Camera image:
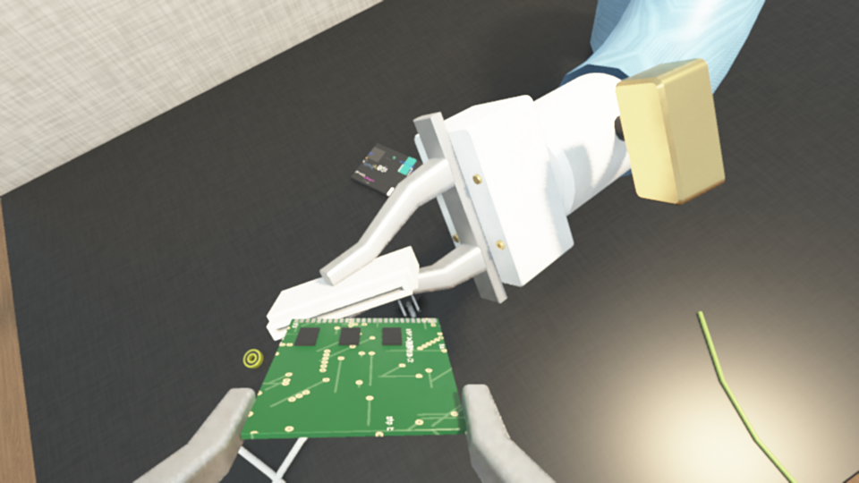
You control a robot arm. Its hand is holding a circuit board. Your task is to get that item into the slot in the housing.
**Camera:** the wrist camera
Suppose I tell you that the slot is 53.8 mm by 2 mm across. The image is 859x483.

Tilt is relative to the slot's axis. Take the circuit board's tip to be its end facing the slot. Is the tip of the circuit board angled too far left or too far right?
Too far left
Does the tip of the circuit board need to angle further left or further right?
Further right
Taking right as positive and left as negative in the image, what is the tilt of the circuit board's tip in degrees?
-3°
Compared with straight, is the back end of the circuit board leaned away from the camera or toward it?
Toward the camera
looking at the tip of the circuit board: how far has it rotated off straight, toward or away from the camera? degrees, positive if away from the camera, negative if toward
+8°
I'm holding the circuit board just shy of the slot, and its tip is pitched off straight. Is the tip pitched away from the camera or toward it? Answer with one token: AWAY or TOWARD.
AWAY
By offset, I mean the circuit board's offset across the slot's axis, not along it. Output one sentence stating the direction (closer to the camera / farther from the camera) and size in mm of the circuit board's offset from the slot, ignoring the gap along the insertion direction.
The circuit board is 4.4 mm closer to the camera.
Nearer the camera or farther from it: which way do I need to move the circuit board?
Farther from it.
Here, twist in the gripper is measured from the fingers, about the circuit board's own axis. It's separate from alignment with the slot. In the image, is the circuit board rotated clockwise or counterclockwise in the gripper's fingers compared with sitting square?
clockwise
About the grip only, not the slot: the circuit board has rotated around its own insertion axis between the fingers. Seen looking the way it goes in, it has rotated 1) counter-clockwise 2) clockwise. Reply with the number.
2
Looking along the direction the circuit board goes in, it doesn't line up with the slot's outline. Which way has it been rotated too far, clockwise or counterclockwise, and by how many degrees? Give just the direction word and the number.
clockwise 24
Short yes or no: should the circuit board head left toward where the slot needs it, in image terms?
Yes
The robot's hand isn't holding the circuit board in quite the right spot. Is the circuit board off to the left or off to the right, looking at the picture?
It's off to the right.
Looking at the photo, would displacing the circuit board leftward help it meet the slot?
Yes
